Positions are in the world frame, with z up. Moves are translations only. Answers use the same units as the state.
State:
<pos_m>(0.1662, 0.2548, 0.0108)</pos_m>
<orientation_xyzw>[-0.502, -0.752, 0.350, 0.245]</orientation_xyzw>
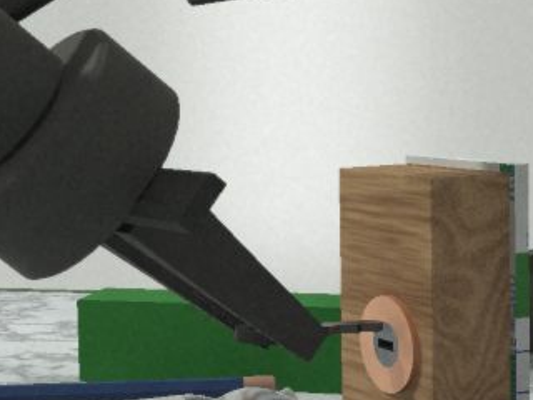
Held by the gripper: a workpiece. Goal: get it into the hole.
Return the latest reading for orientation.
[-0.502, -0.752, 0.350, 0.245]
